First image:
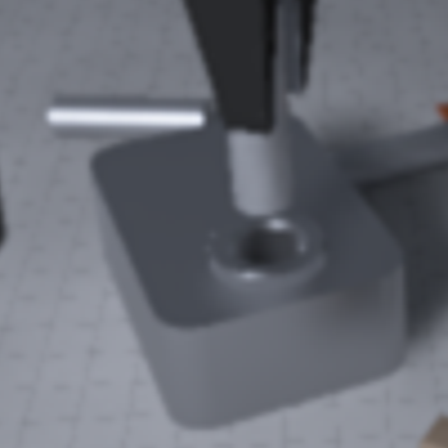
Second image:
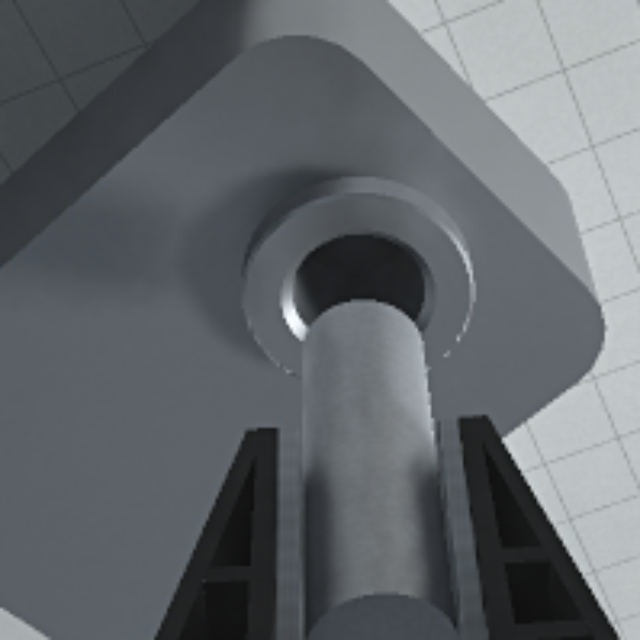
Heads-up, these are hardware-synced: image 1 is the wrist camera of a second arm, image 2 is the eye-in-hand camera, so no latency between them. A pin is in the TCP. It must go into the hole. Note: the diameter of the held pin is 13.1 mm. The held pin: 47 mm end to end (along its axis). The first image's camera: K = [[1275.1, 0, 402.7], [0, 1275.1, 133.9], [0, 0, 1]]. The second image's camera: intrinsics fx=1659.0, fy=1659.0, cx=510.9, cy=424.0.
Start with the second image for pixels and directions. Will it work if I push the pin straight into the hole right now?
Yes. It's lined up and straight, so push it straight in.
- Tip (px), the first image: (264,198)
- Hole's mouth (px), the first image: (267,241)
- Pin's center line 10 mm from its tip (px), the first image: (261,160)
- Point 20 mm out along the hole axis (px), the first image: (261,166)
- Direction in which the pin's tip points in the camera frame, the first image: [0.01, 0.87, 0.50]
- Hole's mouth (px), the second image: (359,298)
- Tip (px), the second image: (362,352)
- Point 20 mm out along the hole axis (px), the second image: (365,397)
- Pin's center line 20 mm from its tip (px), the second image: (369,462)
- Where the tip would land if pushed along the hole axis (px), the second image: (359,297)
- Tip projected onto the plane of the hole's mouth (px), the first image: (268,241)
